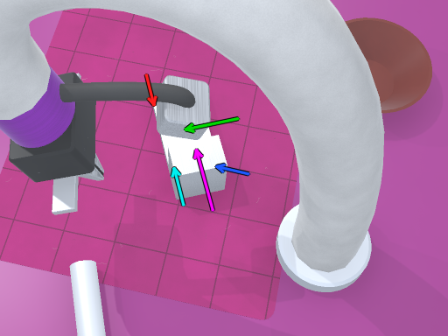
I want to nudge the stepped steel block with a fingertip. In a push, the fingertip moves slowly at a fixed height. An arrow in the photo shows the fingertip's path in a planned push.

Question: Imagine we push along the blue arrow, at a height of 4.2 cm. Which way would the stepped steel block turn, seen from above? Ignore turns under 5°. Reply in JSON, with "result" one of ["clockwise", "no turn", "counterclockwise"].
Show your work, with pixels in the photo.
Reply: The push goes from (248, 173) to (216, 166).
In the photo, it goes mostly left.
The center of mass is at (191, 153). Projected to the push's height, it's at (192, 143).
The push's line passes below the center of mass.
Pushing left, below the center of mass, turns it clockwise.
Answer: {"result": "clockwise"}
